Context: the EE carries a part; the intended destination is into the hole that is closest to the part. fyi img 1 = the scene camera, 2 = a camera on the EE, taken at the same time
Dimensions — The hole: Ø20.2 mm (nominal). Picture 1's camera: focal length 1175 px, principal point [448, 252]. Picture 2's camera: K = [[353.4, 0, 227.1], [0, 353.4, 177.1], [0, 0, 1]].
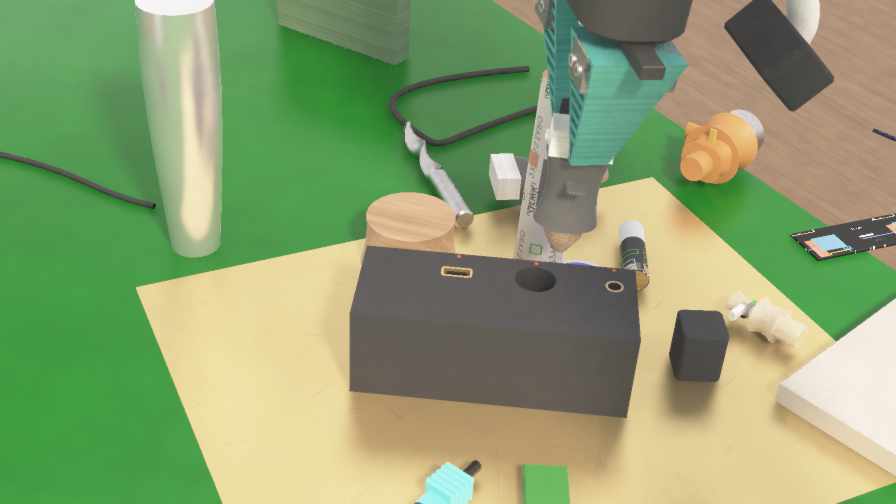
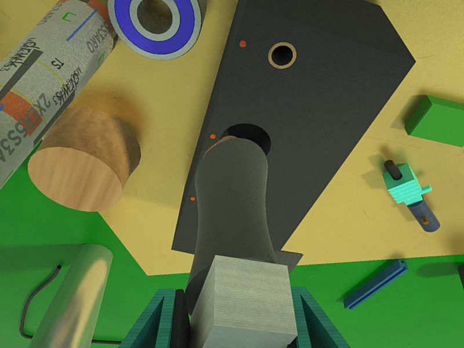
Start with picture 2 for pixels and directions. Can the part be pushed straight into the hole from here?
Not yet. Swing the part's back end 4° left and 3° away from the camera, pivoting on its tip. Move the part 5 mm right and 11 mm away from the camera. Then slide it straight in.
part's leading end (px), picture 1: [558, 247]
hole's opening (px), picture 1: [535, 279]
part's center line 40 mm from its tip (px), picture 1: [573, 179]
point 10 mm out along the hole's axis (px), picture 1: [537, 262]
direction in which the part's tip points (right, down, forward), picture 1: [-0.11, 0.78, 0.62]
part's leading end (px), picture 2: [230, 144]
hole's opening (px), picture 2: [245, 144]
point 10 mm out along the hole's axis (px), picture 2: [244, 161]
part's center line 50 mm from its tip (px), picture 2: [232, 274]
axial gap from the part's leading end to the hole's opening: 14 mm
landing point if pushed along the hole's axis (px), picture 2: [232, 119]
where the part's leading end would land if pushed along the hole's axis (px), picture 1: [555, 271]
